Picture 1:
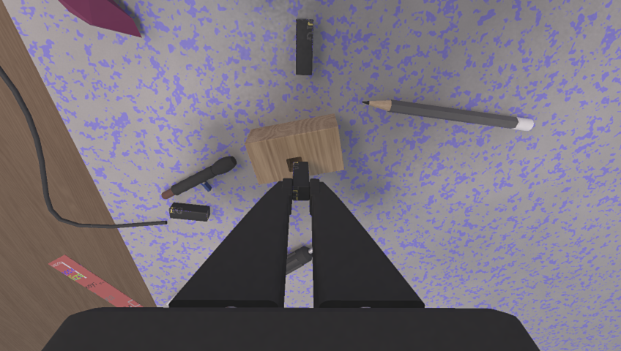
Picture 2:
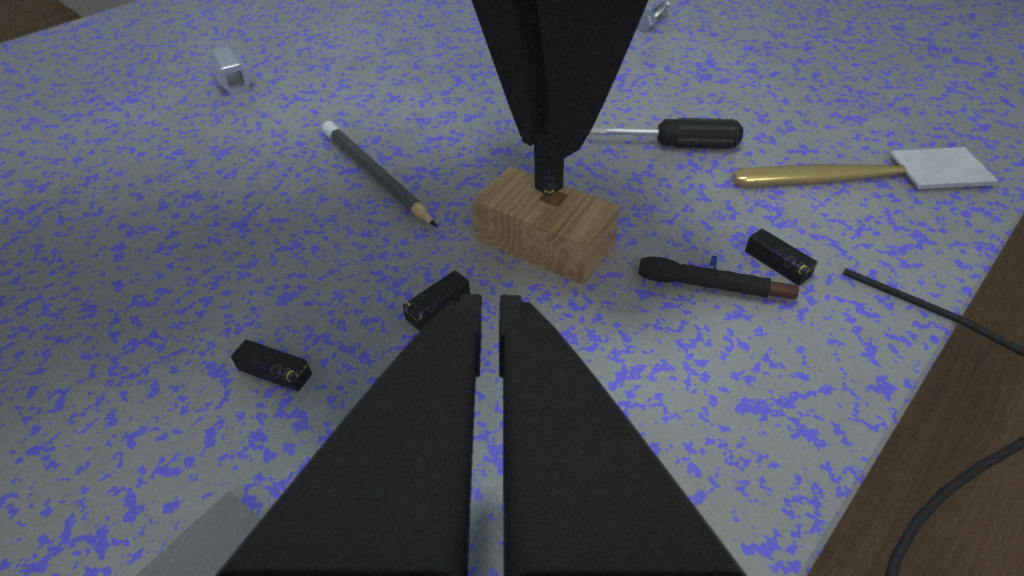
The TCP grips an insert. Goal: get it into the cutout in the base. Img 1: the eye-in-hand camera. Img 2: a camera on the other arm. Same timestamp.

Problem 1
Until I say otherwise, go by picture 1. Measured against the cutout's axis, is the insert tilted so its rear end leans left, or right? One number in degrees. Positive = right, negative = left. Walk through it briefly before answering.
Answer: Tip at (300, 167)
20 mm back along its center line: (300, 185)
If it were straight, that would be at (300, 185)
The difference has a component of 0.6 px right
At about 1.75 px/mm, that's 0.6 / 1.75 = 0.3 mm
Its rear end leans asin(0.3 / 20) = 1° that way, so its tip points left
Answer: 1

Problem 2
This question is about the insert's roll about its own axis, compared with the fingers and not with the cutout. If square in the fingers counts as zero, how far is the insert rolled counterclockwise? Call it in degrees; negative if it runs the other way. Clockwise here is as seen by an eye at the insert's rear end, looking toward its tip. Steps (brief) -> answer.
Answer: Across its tip, its midline runs from (293, 167) to (308, 167)
Square in the fingers, that would run from (293, 167) to (308, 167)
So it's rolled about 0°
Answer: 0

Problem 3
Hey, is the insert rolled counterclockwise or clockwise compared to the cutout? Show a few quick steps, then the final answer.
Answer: Across its tip, its midline runs from (293, 167) to (308, 167)
Matched to the cutout, that would run from (293, 169) to (308, 166)
So it's rolled about 13° clockwise
Answer: Clockwise

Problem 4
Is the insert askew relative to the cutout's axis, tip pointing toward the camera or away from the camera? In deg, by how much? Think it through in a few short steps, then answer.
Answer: If it were straight, the insert would be seen about 30° from end-on
It's seen about 30° from end-on
Its rear end leans 30 - 30 = 0°
Answer: 0°

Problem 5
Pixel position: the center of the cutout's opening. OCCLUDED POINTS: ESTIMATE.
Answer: (295, 164)

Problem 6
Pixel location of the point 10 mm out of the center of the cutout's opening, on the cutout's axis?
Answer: (294, 172)

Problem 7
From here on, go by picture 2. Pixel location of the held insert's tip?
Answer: (549, 187)

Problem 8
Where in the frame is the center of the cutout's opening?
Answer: (553, 197)

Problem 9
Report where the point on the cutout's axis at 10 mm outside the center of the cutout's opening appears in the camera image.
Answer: (554, 179)

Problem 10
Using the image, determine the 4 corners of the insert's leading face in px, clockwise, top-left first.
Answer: (534, 188), (548, 178), (564, 187), (549, 197)

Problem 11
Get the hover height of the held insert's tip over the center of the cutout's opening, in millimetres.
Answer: 3.2 mm

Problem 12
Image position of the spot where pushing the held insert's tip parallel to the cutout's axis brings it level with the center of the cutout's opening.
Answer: (549, 193)

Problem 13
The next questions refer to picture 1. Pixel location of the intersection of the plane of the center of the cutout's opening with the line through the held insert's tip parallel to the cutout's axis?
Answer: (300, 165)

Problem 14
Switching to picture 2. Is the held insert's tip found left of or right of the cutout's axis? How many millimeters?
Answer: Left, 2.2 mm

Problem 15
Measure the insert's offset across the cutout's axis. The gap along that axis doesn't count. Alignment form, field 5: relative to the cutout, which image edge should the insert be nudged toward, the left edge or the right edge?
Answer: Right edge
